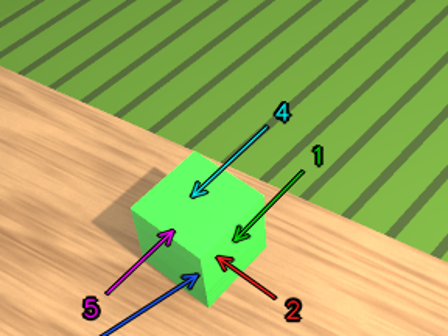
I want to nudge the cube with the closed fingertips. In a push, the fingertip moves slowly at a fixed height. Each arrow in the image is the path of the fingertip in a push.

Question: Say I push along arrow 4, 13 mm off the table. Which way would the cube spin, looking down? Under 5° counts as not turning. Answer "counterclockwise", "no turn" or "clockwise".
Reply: counterclockwise
